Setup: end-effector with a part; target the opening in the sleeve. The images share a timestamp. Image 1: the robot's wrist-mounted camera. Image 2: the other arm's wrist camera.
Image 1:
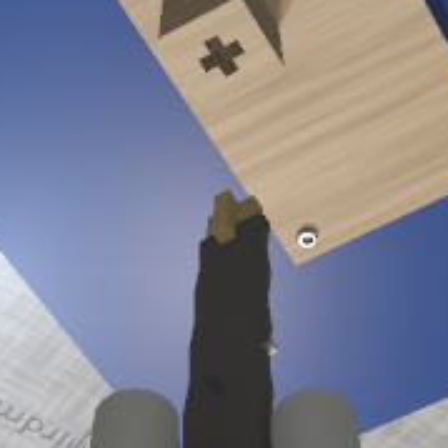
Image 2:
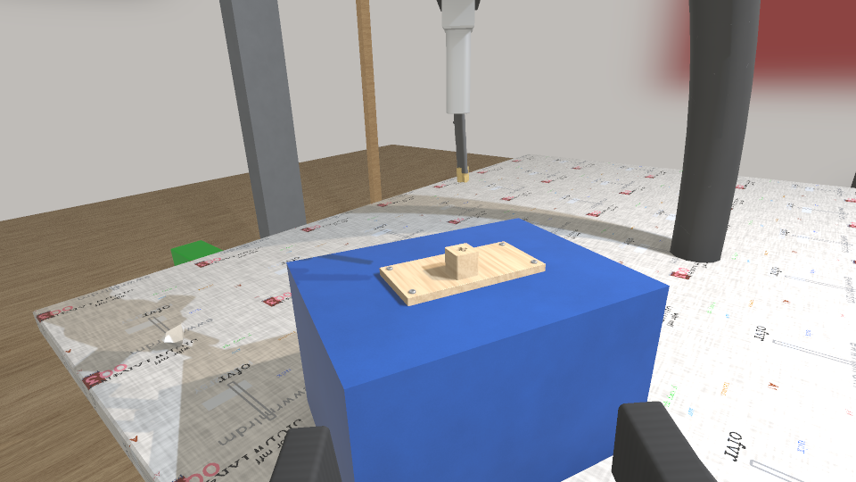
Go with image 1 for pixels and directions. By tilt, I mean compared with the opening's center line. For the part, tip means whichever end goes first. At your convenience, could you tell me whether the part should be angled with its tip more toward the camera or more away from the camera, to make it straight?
Toward

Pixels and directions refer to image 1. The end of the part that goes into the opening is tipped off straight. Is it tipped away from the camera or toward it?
away

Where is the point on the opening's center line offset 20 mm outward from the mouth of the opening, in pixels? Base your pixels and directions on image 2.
(461, 220)

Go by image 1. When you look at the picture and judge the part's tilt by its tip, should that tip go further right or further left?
The tip should go further left.

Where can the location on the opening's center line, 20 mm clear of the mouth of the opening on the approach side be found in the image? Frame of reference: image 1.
(222, 114)

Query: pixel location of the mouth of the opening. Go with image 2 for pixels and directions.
(461, 249)

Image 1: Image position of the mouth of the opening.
(221, 56)

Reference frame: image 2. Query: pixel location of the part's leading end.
(463, 181)

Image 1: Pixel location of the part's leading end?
(235, 211)

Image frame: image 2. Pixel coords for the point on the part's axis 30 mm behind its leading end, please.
(460, 131)

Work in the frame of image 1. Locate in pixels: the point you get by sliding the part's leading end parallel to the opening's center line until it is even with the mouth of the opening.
(230, 60)

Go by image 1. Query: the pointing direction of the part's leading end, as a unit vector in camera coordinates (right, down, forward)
[0.03, -0.35, 0.94]

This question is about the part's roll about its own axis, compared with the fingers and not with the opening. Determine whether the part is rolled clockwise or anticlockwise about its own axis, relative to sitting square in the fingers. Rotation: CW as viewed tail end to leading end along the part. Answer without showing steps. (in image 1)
anticlockwise

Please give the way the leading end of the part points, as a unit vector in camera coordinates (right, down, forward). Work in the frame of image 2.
[0.09, 0.92, 0.39]

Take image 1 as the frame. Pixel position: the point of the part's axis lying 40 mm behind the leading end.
(226, 428)

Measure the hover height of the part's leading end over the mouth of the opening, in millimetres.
44.6 mm

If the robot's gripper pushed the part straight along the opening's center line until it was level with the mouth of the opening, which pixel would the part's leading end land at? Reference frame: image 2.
(462, 248)

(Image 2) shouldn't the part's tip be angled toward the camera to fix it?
yes
